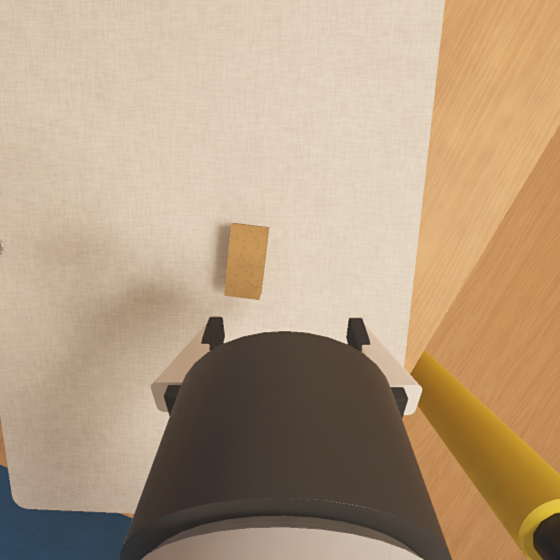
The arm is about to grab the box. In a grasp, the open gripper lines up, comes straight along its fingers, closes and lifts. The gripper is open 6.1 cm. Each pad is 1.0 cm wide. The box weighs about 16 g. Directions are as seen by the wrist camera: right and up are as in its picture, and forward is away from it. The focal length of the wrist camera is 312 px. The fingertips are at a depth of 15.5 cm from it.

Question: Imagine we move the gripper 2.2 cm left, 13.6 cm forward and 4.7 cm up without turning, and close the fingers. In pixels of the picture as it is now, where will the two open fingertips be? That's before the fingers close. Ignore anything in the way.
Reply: (226, 254) and (291, 254)

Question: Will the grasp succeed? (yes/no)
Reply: yes
